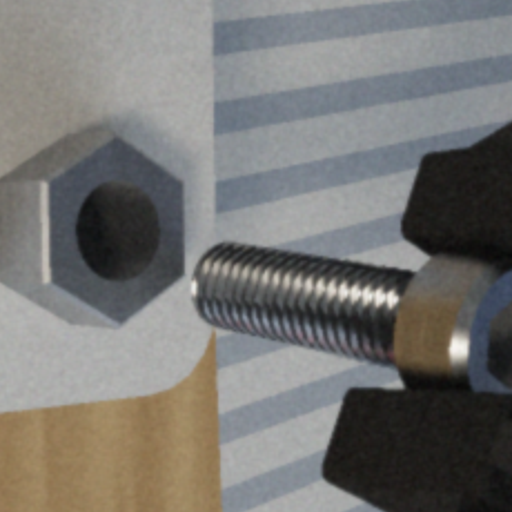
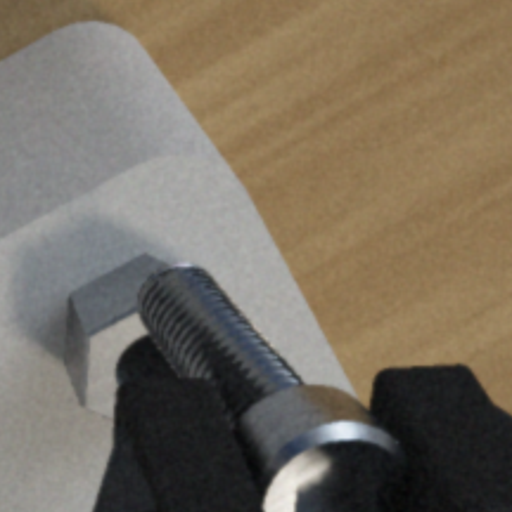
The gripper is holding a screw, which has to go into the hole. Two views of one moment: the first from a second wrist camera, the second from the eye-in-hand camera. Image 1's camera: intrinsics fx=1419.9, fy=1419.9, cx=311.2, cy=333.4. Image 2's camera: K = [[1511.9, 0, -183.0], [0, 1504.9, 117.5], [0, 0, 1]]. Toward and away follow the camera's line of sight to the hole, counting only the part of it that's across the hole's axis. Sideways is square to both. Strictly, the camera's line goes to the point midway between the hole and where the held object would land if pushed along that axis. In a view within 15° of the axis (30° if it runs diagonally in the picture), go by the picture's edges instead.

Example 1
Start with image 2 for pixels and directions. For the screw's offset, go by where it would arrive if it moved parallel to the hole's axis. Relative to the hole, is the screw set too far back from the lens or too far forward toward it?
Too far forward toward the lens, 8.9 mm.
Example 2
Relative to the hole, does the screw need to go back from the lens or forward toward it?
Back from the lens, 8.9 mm.
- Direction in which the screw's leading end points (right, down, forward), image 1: [-0.69, -0.15, 0.70]
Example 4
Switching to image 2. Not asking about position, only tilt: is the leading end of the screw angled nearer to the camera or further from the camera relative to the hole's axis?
Further
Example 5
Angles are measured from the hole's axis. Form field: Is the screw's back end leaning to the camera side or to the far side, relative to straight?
The back end leans 2° to the camera side.
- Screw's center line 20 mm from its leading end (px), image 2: (264, 411)
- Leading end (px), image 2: (176, 298)
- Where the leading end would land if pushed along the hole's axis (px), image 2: (166, 280)
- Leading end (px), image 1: (222, 284)
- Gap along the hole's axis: 3.4 mm
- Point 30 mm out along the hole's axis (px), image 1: (364, 236)
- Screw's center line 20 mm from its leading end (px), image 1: (388, 317)
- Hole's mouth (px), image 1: (118, 231)
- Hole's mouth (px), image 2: (159, 368)
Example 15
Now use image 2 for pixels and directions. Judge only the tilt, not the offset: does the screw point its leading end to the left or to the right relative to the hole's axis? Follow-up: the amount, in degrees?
5° left
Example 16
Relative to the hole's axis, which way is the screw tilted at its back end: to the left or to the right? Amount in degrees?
5° right
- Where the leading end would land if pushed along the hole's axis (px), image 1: (199, 282)
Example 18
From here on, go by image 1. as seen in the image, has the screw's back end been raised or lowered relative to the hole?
it's been lowered.
